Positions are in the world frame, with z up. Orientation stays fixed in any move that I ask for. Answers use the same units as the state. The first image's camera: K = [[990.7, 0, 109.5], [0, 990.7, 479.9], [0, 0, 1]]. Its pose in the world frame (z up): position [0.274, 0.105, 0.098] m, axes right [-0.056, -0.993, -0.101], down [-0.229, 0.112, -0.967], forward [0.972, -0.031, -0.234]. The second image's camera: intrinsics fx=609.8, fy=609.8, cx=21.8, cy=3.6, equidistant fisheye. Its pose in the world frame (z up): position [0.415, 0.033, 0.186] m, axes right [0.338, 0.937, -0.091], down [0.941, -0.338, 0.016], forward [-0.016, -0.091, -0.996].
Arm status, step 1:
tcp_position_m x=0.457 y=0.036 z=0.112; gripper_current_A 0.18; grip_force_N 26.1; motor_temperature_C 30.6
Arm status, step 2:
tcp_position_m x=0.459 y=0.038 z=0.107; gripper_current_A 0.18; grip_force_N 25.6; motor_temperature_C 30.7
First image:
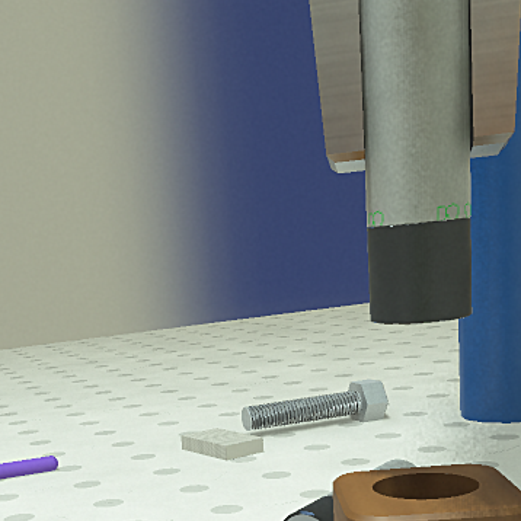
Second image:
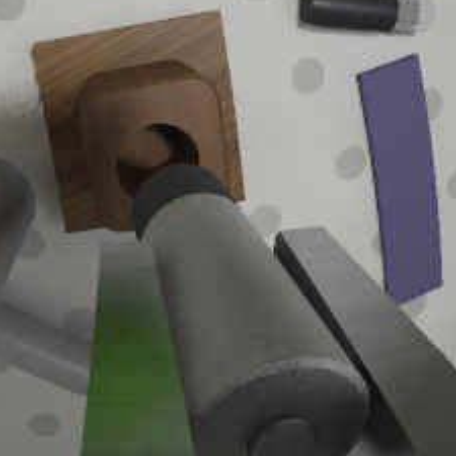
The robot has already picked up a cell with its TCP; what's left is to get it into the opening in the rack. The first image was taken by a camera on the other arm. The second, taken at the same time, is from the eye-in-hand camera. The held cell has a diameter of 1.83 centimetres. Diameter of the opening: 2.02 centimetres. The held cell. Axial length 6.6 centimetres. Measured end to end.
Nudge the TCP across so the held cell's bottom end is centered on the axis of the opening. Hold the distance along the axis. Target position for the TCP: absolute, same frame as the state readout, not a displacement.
x=0.459 y=0.038 z=0.107
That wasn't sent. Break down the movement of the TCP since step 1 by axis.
x=0.002 y=0.002 z=-0.005
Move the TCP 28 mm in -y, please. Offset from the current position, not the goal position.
x=0.000 y=-0.028 z=0.000
